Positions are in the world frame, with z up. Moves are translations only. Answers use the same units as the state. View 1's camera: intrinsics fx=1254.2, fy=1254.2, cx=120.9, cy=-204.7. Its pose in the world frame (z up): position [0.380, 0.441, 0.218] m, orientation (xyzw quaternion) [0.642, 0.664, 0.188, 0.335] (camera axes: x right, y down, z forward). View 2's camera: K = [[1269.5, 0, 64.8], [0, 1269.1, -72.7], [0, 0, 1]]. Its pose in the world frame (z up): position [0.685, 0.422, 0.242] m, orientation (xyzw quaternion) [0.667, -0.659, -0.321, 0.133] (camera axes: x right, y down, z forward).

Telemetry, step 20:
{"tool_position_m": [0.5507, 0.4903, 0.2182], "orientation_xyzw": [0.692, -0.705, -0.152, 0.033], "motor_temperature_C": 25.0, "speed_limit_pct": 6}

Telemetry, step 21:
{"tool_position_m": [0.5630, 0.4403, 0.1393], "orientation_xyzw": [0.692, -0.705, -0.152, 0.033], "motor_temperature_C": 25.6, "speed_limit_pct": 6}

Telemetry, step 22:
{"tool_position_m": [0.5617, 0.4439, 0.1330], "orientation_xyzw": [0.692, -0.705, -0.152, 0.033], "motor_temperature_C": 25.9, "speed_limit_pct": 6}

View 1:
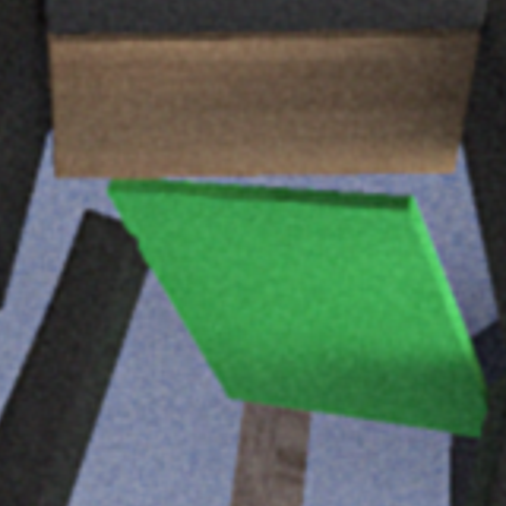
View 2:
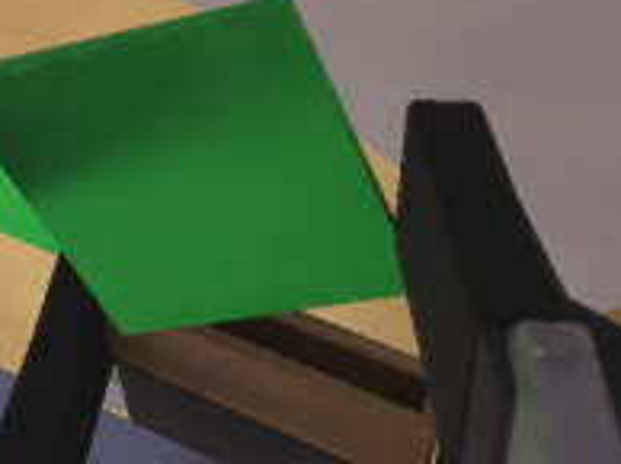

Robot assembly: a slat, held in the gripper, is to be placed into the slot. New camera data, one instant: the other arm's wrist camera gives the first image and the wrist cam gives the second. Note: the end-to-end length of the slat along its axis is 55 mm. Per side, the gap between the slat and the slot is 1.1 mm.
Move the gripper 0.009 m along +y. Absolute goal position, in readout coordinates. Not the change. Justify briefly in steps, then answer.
Now at [0.5617, 0.4439, 0.1330]
Move by [0.0000, 0.0090, 0.0000]
x: 0.5617 + 0.0000 = 0.5617
y: 0.4439 + 0.0090 = 0.4529
z: 0.1330 + 0.0000 = 0.1330
Answer: [0.5617, 0.4529, 0.1330]
